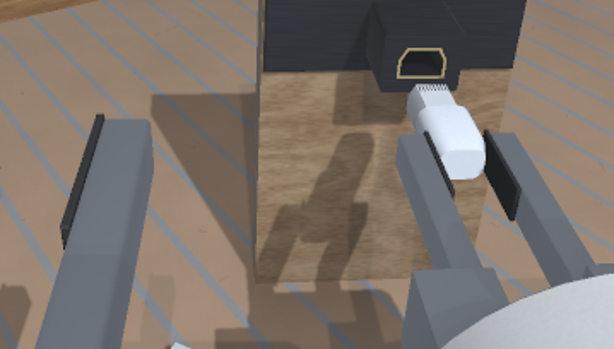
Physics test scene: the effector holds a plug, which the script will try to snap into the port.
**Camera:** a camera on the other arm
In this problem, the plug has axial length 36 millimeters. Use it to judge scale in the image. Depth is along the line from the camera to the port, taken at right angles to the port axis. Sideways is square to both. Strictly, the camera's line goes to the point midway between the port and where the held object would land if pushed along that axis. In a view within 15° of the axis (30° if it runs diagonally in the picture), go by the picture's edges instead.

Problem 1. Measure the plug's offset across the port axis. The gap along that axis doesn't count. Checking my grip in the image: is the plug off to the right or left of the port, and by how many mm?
Left, 2.8 mm
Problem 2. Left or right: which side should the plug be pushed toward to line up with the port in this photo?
right
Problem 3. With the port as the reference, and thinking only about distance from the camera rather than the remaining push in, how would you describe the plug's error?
Further from the camera than the target
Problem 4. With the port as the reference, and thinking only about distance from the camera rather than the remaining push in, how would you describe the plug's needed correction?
Closer to the camera
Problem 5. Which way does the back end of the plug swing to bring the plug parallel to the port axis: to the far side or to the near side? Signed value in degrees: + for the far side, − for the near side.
0
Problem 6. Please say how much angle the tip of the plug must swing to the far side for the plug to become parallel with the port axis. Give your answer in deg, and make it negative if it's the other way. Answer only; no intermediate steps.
0
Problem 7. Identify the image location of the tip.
(428, 96)
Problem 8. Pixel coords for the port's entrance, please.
(422, 63)
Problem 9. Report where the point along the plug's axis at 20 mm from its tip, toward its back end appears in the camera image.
(446, 132)
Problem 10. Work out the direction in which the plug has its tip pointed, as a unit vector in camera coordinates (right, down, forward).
[-0.07, -0.51, 0.86]
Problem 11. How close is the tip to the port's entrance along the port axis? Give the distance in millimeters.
10.7 mm
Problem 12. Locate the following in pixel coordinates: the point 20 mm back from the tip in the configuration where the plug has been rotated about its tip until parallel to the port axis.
(446, 132)
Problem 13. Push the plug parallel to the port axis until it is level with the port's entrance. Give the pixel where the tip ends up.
(420, 79)
